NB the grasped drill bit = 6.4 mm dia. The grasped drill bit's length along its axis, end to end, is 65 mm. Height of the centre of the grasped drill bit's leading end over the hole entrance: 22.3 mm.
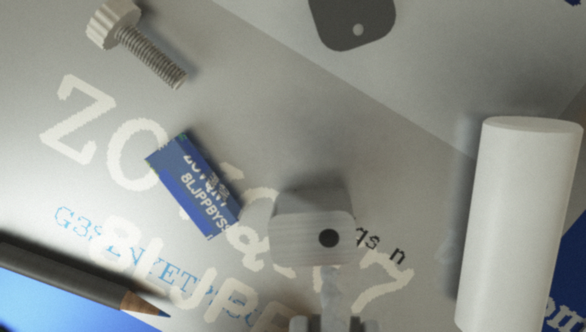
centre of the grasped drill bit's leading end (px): x=330, y=270
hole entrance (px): x=329, y=238
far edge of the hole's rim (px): x=329, y=247
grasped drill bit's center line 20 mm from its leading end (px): x=332, y=300
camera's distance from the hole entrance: 16.3 cm
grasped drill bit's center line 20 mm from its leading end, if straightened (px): x=332, y=308
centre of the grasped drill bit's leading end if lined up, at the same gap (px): x=330, y=270
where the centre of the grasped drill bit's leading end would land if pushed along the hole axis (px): x=329, y=238
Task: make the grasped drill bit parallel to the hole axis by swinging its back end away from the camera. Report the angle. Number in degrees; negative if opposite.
7.1
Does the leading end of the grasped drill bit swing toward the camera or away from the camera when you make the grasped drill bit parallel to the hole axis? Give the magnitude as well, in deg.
7.1° toward
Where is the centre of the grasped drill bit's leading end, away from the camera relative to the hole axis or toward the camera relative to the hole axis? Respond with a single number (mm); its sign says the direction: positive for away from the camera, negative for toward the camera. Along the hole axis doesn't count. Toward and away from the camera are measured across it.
0
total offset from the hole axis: 0 mm
